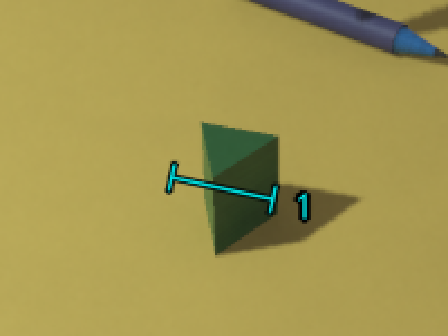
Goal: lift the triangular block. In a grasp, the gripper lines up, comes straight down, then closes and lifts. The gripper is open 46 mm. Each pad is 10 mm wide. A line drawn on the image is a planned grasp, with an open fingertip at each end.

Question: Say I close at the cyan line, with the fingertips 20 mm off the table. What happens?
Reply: It's held firmly, and lifts cleanly.
